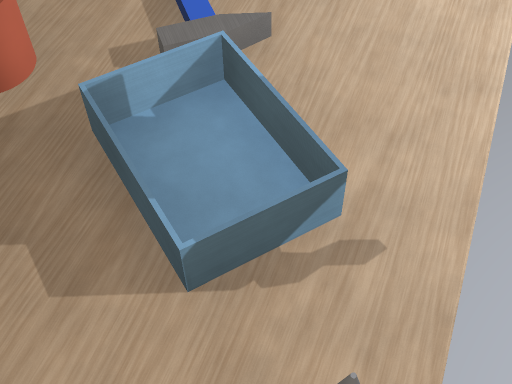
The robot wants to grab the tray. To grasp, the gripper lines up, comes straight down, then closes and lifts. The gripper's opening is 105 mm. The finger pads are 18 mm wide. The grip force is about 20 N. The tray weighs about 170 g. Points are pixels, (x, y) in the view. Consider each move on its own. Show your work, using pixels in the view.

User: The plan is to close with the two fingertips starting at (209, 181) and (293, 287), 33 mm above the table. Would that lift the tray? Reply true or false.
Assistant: Way in: clear.
The fingers overlap it by 20 mm from their tips.
Width at the pads: 4 mm
Once gripped, the pads press on it head-on.
Weight: about 170 g
Center of mass: (207, 155), 89 mm horizontally from the middle of where it's gripped
The pads can hold that.
Answer: true

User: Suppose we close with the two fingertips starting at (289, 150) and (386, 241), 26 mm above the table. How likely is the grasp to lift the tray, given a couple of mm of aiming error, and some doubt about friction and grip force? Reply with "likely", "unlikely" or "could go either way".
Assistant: Way in: a finger hits the tray at (293, 114).
Answer: unlikely

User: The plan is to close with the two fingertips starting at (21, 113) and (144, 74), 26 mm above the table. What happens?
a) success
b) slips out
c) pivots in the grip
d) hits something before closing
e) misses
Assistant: Way in: clear.
Between the pads: nothing. They close 4 mm to the side of it.
Answer: e

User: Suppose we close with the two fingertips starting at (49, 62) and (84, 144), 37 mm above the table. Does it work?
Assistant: Way in: clear.
Between the pads: nothing. They close 4 mm to the side of it.
Answer: No

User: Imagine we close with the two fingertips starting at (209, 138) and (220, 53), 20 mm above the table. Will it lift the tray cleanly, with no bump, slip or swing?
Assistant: Way in: clear.
The fingers overlap it by 33 mm from their tips.
Width at the pads: 13 mm
Once gripped, the pads press on it about 15° from head-on.
Weight: about 170 g
Center of mass: (207, 155), 104 mm horizontally from the middle of where it's gripped
The pads can hold that.
Answer: Yes.

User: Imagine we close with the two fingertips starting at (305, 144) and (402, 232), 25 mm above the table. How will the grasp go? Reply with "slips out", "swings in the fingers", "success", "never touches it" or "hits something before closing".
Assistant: Way in: a finger hits the tray at (293, 115).
Answer: hits something before closing

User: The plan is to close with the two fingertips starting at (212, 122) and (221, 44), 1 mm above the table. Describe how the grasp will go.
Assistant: Way in: a finger hits the hammer at (231, 15).
Answer: A finger hits the hammer on the way in.
